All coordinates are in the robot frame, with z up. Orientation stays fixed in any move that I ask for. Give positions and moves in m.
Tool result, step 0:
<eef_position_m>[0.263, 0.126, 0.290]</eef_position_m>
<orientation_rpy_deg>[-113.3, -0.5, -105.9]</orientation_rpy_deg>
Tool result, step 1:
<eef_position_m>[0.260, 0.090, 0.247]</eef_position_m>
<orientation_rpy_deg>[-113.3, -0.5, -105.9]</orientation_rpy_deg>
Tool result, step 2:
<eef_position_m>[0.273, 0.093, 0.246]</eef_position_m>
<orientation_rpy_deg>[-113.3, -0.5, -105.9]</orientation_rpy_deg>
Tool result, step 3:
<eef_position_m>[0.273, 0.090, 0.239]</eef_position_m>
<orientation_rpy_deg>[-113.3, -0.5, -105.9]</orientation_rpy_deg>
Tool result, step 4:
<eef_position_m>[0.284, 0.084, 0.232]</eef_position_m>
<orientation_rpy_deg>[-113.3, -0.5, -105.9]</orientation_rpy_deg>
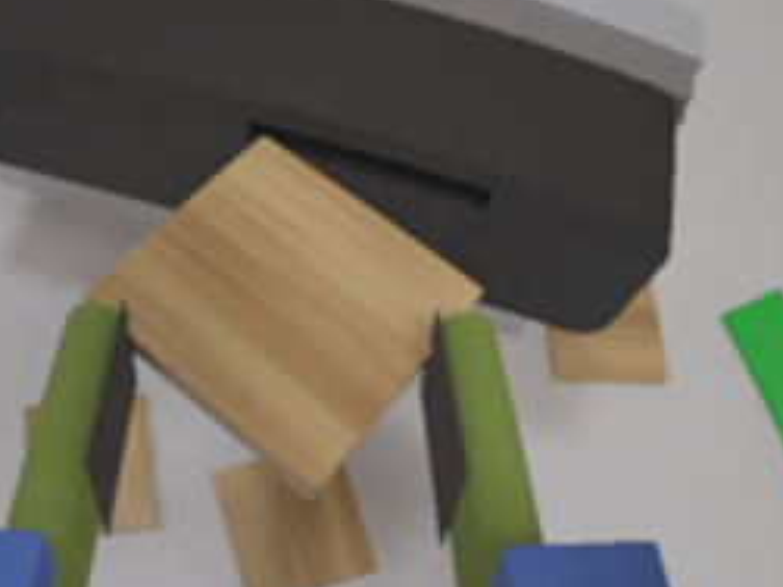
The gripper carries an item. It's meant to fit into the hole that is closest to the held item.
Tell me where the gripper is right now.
[0.284, 0.084, 0.232]

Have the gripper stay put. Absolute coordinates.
[0.284, 0.084, 0.232]
